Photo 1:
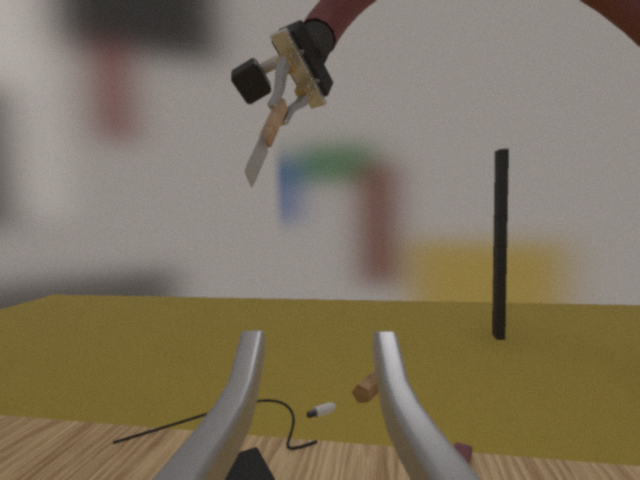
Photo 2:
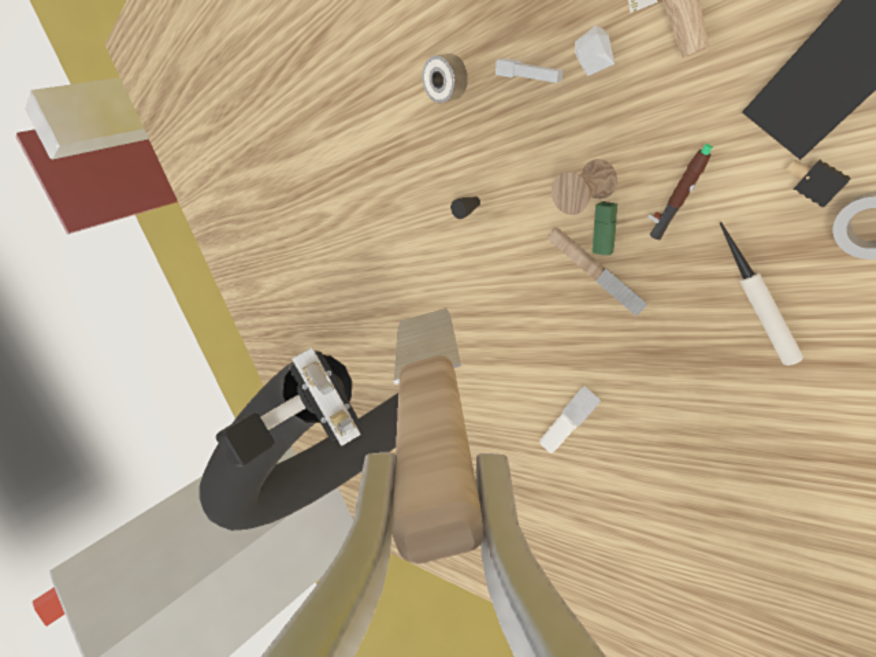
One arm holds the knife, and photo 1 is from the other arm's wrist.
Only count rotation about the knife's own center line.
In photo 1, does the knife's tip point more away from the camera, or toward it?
toward
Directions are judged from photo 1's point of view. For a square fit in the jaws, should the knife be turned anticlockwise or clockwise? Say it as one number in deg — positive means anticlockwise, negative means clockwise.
15.8
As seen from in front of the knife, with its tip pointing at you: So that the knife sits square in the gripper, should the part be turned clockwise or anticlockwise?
anticlockwise
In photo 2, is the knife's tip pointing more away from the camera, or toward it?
away
